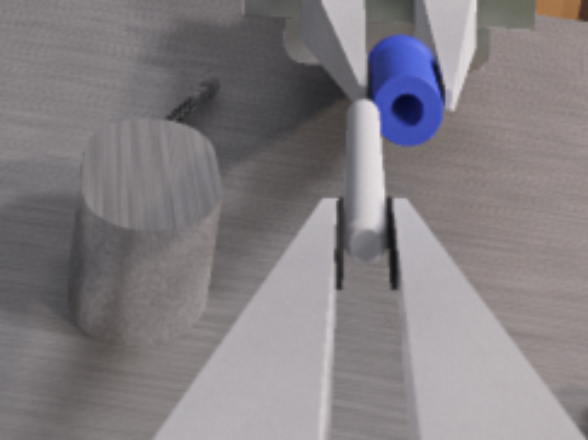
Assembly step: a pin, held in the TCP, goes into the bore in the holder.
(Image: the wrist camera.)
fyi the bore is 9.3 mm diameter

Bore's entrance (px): (407, 110)
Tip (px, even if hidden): (362, 114)
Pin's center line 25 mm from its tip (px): (363, 150)
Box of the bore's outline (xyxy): [391, 93, 424, 127]
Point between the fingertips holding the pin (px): (365, 213)
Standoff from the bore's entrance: 1.1 mm
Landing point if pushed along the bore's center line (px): (362, 112)
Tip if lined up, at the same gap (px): (407, 111)
